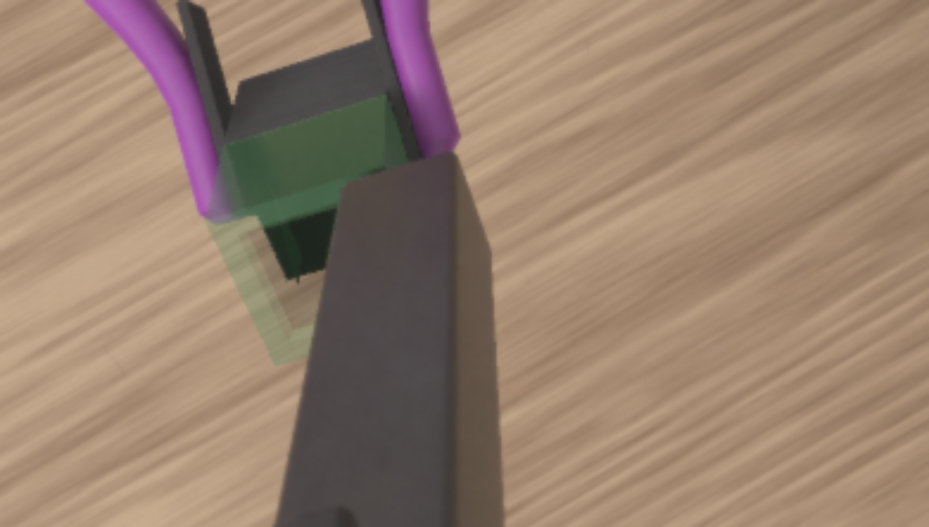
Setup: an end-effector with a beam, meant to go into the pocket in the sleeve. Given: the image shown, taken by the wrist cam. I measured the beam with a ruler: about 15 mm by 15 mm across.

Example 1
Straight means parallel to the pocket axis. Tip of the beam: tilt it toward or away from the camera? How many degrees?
Toward, 6.2°
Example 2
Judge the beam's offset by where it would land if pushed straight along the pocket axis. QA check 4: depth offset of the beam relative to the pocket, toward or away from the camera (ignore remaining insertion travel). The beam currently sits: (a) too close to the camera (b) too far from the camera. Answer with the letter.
a
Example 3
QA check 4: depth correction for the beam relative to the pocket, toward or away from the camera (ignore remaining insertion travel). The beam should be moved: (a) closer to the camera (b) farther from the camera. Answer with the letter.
b
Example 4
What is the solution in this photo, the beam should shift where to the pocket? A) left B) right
A
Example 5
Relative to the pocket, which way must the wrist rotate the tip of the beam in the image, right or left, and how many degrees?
Left, 2.5 degrees
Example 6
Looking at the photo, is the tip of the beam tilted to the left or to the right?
To the right.
